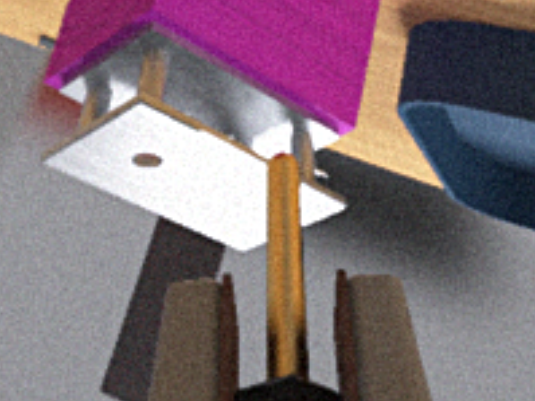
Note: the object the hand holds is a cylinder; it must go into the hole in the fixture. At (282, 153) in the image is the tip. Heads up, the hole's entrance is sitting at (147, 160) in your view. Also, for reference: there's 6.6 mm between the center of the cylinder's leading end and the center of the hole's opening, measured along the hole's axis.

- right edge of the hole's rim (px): (163, 161)
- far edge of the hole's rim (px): (147, 168)
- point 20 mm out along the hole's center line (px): (126, 304)
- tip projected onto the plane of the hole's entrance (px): (281, 109)
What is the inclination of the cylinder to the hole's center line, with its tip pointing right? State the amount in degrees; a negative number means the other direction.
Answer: 0
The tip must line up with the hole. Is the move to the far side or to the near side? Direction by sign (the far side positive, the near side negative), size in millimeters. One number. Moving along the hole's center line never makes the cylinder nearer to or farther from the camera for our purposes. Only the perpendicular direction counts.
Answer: +18
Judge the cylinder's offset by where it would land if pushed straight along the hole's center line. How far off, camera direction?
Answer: 18 mm too close to the camera.
